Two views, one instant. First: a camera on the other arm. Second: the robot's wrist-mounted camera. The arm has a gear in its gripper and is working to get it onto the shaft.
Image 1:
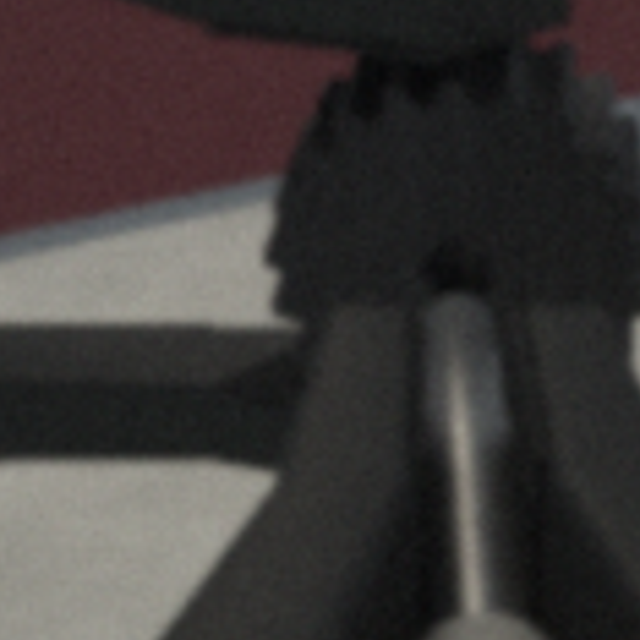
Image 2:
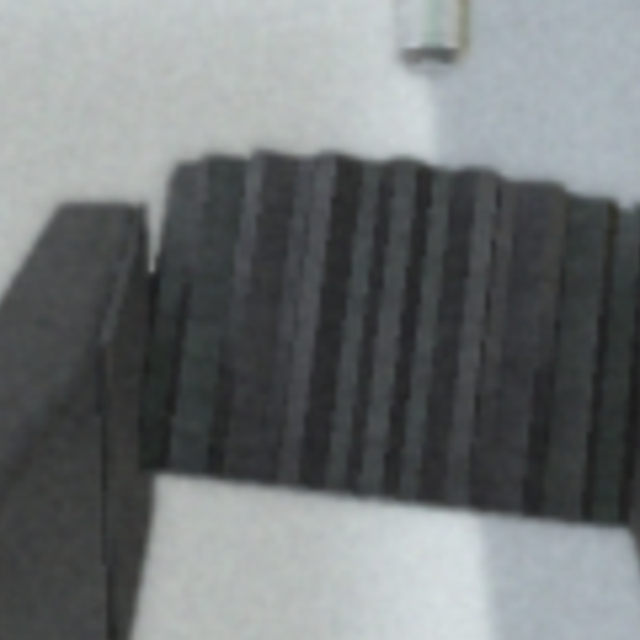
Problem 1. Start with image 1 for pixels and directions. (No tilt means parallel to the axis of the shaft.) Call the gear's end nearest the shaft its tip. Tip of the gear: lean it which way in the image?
Right
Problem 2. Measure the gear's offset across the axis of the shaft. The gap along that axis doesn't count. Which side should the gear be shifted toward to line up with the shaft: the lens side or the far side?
the far side
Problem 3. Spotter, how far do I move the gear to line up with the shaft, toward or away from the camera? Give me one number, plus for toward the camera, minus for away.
-1.4 mm
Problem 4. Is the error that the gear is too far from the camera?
No
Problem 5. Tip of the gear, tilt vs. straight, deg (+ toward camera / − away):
-5°
